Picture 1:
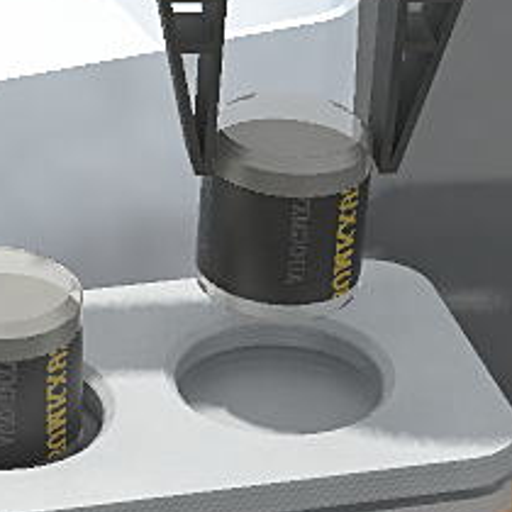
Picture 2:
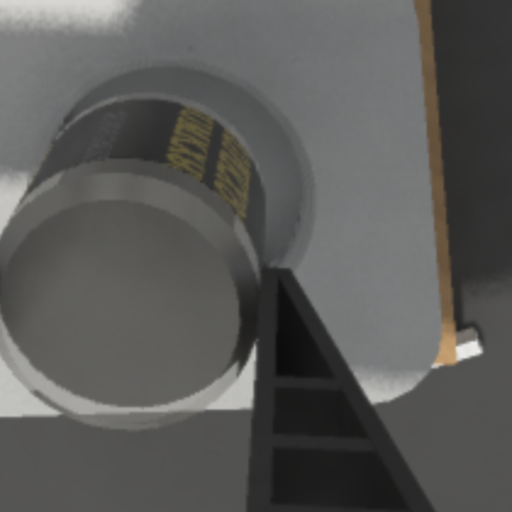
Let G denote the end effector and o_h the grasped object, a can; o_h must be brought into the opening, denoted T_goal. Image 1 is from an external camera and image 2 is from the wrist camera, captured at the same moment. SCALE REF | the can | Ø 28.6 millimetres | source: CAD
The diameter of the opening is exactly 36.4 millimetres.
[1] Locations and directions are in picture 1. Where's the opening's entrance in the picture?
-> (279, 370)
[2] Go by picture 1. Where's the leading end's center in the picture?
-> (275, 287)
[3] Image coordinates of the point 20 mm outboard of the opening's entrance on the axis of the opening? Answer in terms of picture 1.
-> (283, 271)
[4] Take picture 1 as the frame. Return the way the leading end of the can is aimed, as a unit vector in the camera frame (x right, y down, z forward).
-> [-0.04, 0.91, 0.42]
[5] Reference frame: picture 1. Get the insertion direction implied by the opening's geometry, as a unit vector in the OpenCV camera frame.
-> [0.00, 0.90, 0.43]
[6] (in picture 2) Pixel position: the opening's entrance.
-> (169, 197)
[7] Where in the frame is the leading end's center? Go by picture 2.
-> (153, 195)
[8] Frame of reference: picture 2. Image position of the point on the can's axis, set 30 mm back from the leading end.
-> (121, 304)
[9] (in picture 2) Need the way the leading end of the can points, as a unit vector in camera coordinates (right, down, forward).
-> [0.09, -0.22, 0.97]
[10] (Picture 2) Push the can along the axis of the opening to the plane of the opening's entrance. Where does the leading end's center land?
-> (168, 158)
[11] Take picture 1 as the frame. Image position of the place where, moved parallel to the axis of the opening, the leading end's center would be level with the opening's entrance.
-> (273, 353)
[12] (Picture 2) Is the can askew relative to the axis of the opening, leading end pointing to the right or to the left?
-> Left
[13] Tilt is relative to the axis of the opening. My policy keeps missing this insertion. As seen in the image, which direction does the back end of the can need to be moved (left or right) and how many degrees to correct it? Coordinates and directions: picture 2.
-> Left, 2 degrees
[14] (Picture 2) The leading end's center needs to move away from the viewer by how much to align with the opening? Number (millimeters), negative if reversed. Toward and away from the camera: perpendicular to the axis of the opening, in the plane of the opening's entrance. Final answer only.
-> 5.3
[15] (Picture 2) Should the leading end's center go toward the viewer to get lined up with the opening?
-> No
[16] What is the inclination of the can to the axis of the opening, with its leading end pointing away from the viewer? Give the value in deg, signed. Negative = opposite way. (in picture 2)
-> 1
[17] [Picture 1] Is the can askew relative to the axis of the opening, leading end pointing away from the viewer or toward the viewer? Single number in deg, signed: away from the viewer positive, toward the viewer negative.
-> -1
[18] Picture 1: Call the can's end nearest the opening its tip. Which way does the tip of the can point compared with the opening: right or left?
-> Left
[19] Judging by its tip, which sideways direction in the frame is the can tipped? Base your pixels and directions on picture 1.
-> Left
